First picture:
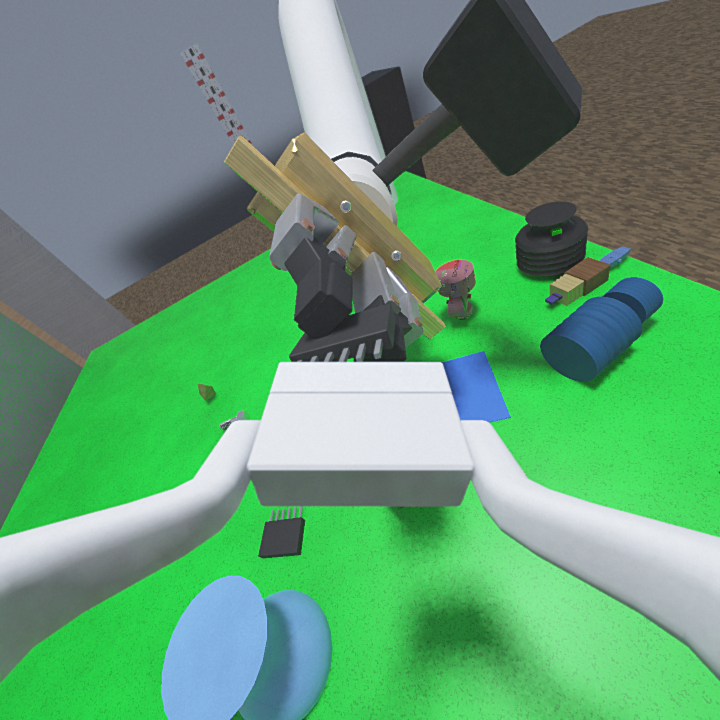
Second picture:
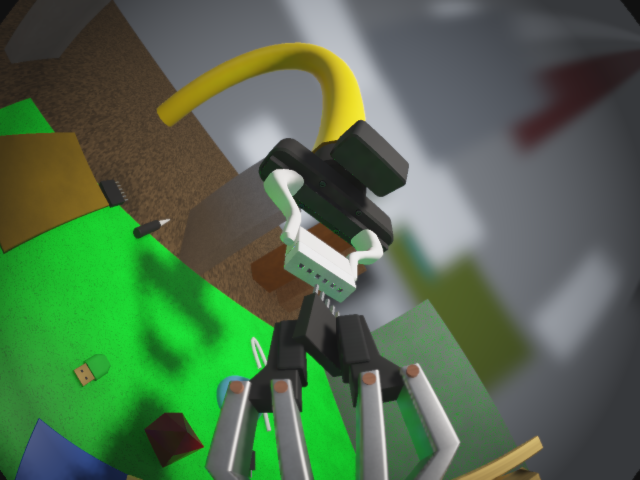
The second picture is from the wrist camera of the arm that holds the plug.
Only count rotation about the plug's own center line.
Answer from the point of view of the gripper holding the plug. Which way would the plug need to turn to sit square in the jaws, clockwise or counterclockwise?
Clockwise
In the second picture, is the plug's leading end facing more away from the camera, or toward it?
Away
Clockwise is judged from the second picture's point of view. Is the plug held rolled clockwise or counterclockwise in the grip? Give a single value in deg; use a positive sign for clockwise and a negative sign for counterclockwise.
-28
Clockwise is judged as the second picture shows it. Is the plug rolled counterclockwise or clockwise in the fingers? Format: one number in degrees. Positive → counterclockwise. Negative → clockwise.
+28
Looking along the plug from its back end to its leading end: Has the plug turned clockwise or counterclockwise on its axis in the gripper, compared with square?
Counterclockwise
